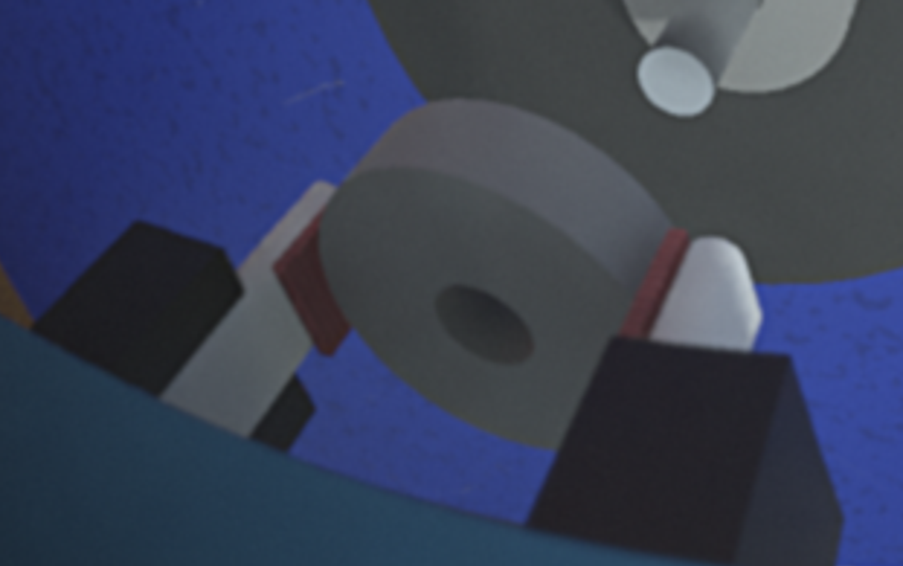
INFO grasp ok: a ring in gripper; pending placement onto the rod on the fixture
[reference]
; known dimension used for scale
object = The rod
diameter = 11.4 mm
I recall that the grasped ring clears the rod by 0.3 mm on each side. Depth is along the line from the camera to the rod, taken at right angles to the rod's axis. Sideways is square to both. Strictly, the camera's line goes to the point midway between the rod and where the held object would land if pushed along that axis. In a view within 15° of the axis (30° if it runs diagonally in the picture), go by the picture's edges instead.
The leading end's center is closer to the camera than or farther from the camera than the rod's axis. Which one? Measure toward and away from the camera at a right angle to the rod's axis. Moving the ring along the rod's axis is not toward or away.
farther
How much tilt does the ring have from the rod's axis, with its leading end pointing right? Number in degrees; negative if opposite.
-0.8
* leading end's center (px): (526, 250)
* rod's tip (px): (675, 82)
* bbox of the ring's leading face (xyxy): [373, 98, 695, 374]
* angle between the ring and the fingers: 3.5°
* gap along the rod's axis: 38.5 mm
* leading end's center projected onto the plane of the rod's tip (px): (632, 80)
